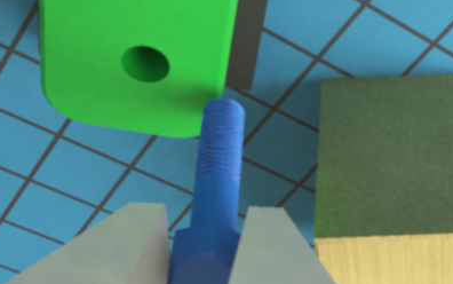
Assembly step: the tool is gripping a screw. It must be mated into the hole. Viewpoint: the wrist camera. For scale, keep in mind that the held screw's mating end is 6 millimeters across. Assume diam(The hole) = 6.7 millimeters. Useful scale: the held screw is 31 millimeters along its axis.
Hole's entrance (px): [145, 64]
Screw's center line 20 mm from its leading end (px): [214, 213]
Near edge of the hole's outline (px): [148, 46]
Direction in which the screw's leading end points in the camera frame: [-0.08, -0.70, 0.71]
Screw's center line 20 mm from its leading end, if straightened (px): [207, 216]
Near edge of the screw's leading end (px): [227, 97]
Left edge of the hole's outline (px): [121, 59]

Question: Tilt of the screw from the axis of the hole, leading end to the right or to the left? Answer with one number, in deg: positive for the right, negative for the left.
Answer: -2

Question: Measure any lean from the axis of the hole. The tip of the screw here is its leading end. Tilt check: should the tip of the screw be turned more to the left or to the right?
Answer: right

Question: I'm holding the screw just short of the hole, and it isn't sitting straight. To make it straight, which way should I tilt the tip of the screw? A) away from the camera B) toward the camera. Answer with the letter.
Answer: B

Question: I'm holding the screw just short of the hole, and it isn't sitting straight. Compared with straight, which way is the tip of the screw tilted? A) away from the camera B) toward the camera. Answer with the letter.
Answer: A
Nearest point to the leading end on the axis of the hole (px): [143, 74]
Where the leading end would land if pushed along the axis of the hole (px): [225, 102]
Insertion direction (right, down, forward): [-0.04, -0.72, 0.69]
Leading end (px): [223, 112]

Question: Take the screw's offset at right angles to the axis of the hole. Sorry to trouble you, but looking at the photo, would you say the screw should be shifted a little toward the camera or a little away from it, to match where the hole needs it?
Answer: toward
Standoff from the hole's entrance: 2.1 mm
